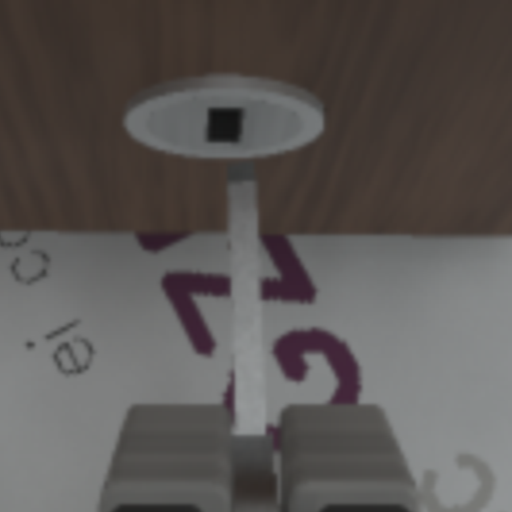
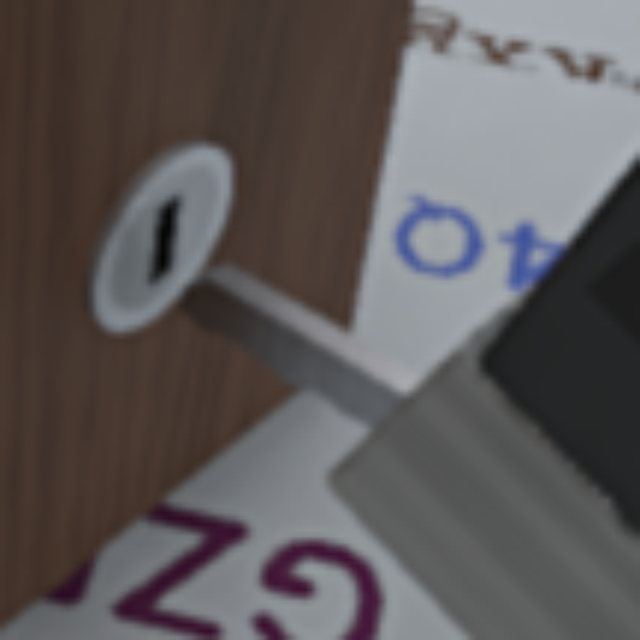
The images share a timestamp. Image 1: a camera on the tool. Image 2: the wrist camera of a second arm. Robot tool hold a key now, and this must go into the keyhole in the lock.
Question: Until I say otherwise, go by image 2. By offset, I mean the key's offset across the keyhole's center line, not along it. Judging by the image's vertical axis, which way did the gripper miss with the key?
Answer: Down
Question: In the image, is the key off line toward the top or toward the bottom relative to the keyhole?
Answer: Toward the bottom
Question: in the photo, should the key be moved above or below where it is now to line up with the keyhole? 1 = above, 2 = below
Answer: 1
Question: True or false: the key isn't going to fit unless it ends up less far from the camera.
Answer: True
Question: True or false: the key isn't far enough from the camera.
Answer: False
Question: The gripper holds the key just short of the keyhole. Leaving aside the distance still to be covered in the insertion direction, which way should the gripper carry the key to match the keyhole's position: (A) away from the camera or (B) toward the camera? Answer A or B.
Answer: B
